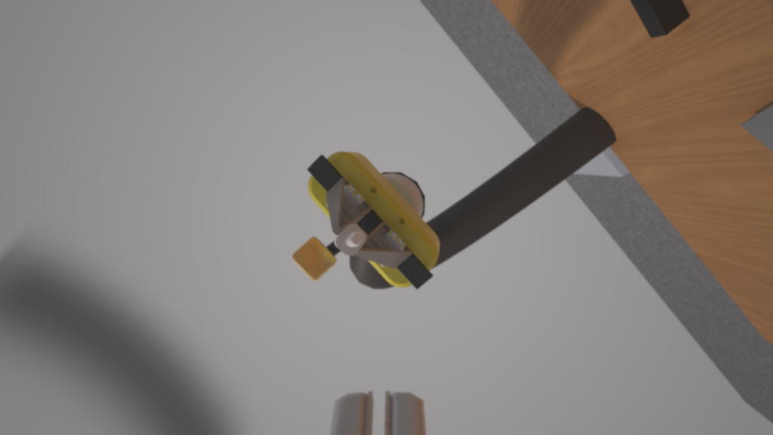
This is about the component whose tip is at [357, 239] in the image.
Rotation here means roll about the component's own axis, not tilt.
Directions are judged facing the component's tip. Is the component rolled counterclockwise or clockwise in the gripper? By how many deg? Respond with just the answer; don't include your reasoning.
counterclockwise, 8°
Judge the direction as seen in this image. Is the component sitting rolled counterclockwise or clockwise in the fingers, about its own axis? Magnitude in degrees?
counterclockwise, 8°
